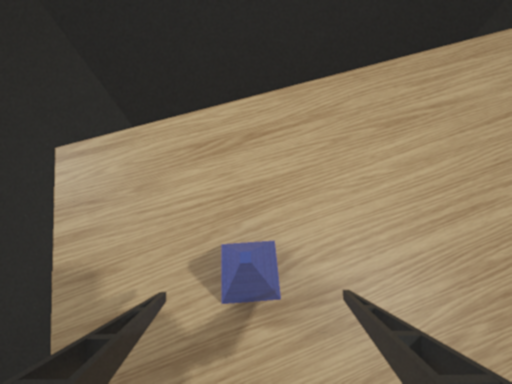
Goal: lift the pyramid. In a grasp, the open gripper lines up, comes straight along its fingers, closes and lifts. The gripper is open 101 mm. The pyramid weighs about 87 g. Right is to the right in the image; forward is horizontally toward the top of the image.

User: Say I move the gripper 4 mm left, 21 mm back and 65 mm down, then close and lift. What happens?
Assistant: The fingers miss it, and close on air.

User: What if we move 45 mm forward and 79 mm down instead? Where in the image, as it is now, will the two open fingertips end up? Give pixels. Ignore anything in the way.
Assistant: (203, 245) and (307, 244)

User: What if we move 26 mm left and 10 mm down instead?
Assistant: (130, 296) and (295, 294)

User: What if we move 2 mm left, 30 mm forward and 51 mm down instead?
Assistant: (193, 256) and (313, 254)

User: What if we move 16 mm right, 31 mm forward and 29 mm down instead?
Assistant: (209, 249) and (344, 248)

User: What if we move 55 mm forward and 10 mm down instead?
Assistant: (184, 211) and (325, 209)

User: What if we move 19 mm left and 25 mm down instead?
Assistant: (153, 296) and (302, 294)

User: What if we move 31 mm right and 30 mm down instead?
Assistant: (227, 295) and (372, 294)
